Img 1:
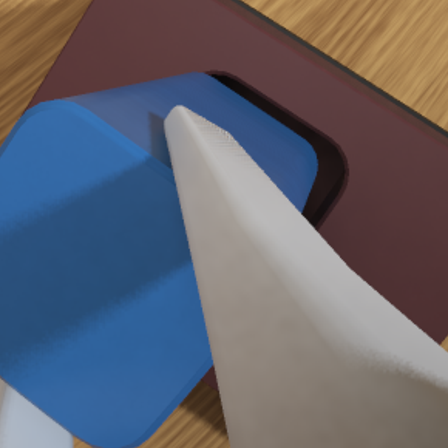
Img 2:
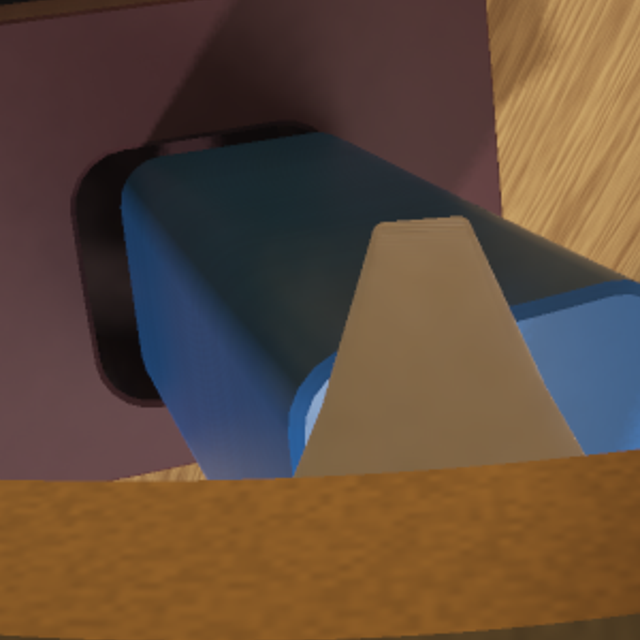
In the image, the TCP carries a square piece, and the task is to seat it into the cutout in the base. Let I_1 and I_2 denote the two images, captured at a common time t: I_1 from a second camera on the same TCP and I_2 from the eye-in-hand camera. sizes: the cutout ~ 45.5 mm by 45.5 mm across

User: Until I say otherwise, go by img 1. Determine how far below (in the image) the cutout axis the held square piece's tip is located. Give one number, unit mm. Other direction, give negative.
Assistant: -3

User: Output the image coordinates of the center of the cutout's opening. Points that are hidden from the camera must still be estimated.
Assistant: (229,188)

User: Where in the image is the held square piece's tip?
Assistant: (210,178)

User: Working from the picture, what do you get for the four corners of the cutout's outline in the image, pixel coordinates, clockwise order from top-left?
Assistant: (203,59), (360,161), (252,311), (105,208)

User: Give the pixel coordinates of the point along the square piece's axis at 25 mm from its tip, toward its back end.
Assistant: (188,197)

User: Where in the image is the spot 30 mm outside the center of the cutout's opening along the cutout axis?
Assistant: (205,213)

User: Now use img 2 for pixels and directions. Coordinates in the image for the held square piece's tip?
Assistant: (249,261)

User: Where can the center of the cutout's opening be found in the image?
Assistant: (218,267)

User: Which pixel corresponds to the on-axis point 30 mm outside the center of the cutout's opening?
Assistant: (269,323)

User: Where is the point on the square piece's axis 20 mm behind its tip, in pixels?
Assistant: (284,295)

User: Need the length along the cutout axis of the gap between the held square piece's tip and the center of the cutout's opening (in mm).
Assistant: 1

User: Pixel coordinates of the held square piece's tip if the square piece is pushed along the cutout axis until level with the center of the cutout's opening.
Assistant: (247,259)

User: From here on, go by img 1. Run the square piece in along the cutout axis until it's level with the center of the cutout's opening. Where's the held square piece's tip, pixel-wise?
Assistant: (211,177)
